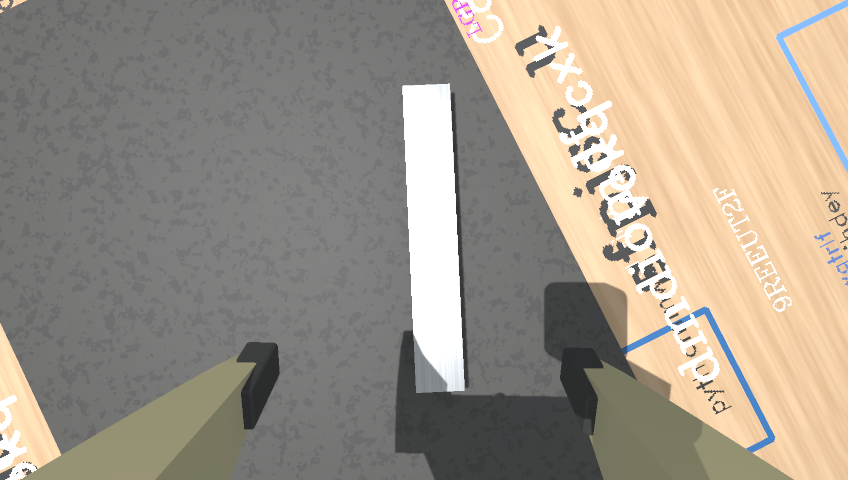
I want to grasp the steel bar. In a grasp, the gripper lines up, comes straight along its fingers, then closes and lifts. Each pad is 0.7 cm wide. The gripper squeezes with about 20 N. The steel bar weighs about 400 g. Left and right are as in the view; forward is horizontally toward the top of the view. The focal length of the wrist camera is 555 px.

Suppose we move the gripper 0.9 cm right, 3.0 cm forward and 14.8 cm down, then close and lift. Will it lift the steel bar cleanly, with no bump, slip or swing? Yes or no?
Yes

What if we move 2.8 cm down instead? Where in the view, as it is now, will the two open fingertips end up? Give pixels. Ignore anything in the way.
[303, 342] and [537, 346]

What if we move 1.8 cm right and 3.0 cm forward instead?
[352, 236] and [631, 241]
